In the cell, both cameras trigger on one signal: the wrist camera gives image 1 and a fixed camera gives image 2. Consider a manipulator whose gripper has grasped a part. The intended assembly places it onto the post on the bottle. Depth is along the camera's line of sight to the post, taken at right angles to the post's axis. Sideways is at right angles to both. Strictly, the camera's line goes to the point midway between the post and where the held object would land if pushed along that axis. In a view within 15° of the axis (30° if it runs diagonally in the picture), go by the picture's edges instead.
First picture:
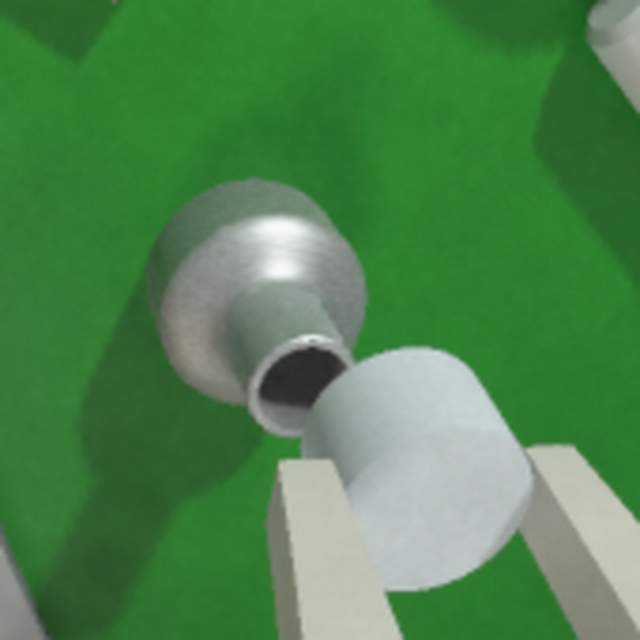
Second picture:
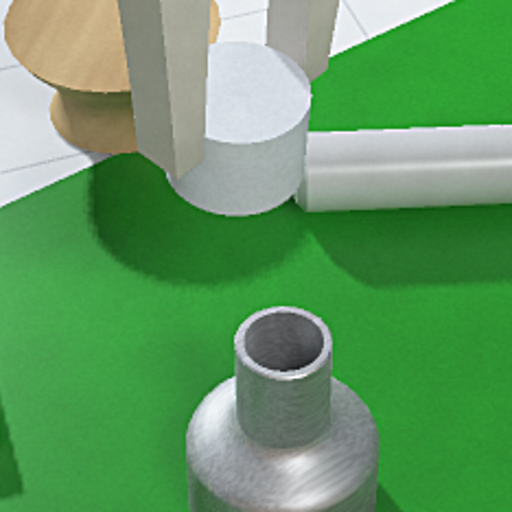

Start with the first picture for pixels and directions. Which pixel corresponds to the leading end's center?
(393, 428)
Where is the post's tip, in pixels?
(304, 389)
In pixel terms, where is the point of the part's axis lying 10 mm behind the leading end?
(419, 483)
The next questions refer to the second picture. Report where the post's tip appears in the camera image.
(283, 341)
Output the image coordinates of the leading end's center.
(234, 165)
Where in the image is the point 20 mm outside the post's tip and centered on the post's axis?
(284, 250)
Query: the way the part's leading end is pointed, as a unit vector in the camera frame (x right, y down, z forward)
[-0.06, 0.62, 0.78]
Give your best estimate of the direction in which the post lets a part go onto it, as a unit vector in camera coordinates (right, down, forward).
[0.00, 0.67, 0.74]
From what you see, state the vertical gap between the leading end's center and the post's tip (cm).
3.0 cm
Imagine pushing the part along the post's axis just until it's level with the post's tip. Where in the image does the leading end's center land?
(236, 303)
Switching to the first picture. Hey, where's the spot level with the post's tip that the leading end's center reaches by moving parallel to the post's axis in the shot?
(323, 315)
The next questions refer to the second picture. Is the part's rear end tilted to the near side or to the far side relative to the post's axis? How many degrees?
near side, 4°
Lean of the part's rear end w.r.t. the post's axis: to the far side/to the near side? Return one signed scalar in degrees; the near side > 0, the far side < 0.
+4
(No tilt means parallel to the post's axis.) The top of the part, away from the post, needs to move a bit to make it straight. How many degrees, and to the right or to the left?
3° to the left
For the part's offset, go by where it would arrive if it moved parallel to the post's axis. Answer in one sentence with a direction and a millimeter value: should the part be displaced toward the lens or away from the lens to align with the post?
It should be displaced 8 mm toward the lens.
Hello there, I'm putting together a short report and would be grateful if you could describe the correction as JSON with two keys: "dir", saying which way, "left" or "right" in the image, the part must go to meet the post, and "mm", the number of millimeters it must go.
{"dir": "right", "mm": 7}
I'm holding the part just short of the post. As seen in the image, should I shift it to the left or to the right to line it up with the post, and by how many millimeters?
To the right, 7 mm
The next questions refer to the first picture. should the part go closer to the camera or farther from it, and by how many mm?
farther from the camera, 9 mm
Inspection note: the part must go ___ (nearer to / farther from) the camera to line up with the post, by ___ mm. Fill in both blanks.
Farther from, 9 mm
